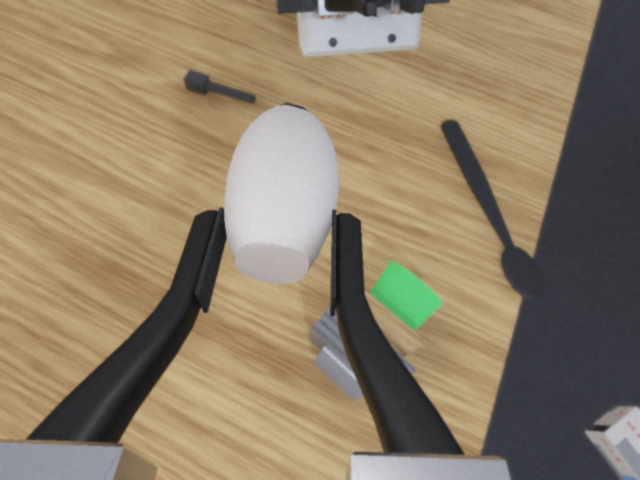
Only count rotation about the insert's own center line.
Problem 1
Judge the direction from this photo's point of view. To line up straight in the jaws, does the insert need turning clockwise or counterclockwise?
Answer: Counterclockwise
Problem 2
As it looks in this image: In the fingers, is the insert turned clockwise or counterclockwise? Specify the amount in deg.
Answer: Clockwise, 16°
